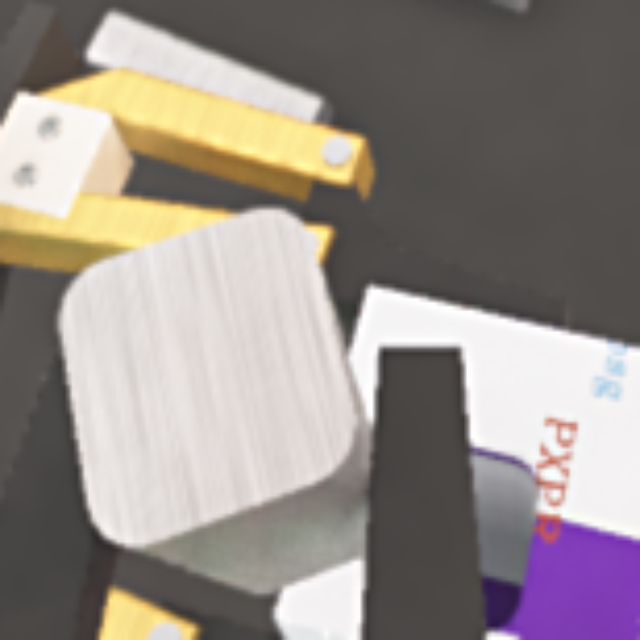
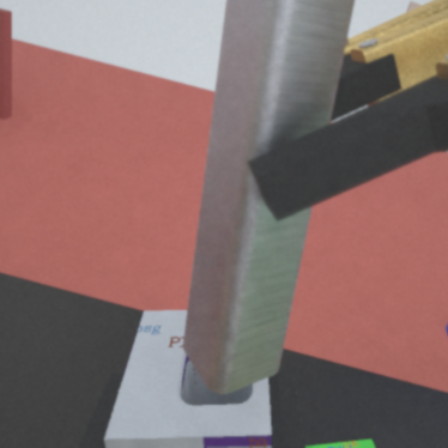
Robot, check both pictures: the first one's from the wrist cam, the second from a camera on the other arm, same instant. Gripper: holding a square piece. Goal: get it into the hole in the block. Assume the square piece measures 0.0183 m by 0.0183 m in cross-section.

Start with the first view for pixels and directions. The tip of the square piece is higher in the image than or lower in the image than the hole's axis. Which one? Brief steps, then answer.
Tip at (301, 484), hole at (452, 527)
Gap along the axis ≈ 22.5 mm
Pushed straight in, it lands at (324, 538)
Its miss has a component of 9.0 px down in the image
Scale that way ≈ 9.12 px/mm
Offset = 9.0 / 9.12 = 1.0 mm
=> Lower
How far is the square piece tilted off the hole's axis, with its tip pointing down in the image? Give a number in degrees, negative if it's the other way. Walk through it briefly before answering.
Tip at (301, 484)
50 mm back along its center line: (253, 425)
If it were straight, that would be at (228, 316)
The difference has a component of 106.8 px down in the image
At about 12.08 px/mm, that's 106.8 / 12.08 = 8.8 mm
Its back end leans asin(8.8 / 50) = 10° that way, so its tip points up in the image
=> -10
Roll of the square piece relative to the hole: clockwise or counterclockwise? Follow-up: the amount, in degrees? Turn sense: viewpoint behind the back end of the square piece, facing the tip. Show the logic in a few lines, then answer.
Across its tip, its midline runs from (222, 513) to (377, 455)
Matched to the hole, that would run from (225, 462) to (377, 505)
So it's rolled about 32° counterclockwise
=> Counterclockwise, 32°
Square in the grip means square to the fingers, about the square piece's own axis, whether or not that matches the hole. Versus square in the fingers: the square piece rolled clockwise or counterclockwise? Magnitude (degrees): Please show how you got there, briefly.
Across its tip, its midline runs from (222, 513) to (377, 455)
Square in the fingers, that would run from (221, 484) to (380, 484)
So it's rolled about 18° counterclockwise
=> Counterclockwise, 18°
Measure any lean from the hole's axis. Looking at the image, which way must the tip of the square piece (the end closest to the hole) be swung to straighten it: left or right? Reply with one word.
right
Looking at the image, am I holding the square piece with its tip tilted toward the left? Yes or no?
Yes
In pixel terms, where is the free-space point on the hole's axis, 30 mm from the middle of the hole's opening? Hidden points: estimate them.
(436, 451)
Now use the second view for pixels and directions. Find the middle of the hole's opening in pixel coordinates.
(217, 371)
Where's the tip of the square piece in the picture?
(230, 355)
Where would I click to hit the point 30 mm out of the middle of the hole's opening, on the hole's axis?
(213, 285)
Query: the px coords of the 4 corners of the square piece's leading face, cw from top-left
(177, 340), (243, 320), (285, 370), (214, 399)
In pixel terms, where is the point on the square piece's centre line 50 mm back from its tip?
(265, 146)
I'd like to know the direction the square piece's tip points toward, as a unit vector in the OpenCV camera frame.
[-0.15, 0.95, 0.28]
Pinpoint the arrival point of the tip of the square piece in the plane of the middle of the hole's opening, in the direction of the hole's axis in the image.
(232, 422)
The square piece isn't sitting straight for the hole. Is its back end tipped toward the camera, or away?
Away
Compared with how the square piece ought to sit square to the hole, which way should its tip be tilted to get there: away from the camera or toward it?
Away from the camera
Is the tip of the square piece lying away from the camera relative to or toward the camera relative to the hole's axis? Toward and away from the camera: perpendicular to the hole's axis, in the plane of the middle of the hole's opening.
Toward
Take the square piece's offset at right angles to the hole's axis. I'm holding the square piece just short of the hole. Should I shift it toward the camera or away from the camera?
I should shift it away from the camera.
